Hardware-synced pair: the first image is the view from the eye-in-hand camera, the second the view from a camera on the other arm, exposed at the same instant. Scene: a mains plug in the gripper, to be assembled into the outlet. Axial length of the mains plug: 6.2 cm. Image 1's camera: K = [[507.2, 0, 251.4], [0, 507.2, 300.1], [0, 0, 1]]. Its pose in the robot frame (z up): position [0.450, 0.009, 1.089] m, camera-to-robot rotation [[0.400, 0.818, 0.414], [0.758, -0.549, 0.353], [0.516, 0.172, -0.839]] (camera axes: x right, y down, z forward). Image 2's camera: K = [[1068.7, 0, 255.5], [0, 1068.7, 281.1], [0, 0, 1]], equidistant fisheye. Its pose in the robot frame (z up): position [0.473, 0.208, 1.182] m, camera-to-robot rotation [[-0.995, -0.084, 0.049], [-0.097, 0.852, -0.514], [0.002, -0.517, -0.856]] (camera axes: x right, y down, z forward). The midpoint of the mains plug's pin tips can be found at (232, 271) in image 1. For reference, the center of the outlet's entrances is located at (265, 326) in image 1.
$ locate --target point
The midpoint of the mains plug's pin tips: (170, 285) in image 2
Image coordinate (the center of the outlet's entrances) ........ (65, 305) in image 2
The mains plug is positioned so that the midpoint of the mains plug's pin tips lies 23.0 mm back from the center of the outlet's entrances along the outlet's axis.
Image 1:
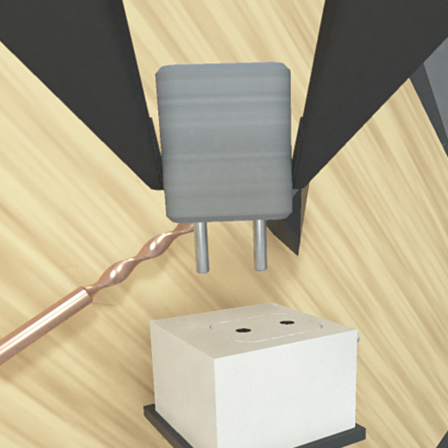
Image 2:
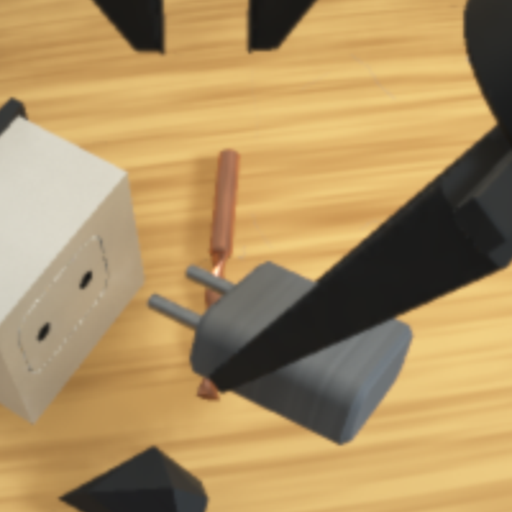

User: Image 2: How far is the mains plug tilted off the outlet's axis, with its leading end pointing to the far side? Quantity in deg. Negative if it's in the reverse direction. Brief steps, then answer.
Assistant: If it were straight, the mains plug would be seen about 70° from end-on
It's seen about 69° from end-on
Its tail end leans 70 - 69 = 1° to the near side, so its leading end points to the far side
Final answer: 1
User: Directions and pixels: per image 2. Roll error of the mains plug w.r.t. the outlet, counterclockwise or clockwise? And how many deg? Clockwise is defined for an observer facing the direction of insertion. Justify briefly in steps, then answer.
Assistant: Across its leading end, its midline runs from (168, 291) to (171, 278)
Matched to the outlet, that would run from (170, 289) to (169, 280)
So it's rolled about 28° clockwise
Final answer: 28° clockwise
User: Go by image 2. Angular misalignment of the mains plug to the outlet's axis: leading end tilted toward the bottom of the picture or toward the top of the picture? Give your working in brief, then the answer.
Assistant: Leading end at (170, 285)
50 mm back along its center line: (341, 366)
If it were straight, that would be at (336, 376)
The difference has a component of 10.7 px toward the top of the picture
At about 4.03 px/mm, that's 10.7 / 4.03 = 2.7 mm
Its tail end leans asin(2.7 / 50) = 3° that way, so its leading end points toward the bottom of the picture
Final answer: Down
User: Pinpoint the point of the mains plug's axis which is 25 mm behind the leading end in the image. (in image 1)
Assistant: (228, 193)
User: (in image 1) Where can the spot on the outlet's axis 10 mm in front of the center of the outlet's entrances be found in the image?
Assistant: (265, 299)
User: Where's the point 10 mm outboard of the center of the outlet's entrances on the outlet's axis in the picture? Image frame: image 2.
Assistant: (94, 323)
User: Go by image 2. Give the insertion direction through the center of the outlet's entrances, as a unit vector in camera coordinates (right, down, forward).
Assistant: [-0.85, -0.45, 0.27]
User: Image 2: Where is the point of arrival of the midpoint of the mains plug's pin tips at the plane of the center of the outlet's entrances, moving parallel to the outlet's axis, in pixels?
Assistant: (99, 246)
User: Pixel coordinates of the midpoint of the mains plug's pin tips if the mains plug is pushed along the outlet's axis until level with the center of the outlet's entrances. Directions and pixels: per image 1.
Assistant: (233, 338)
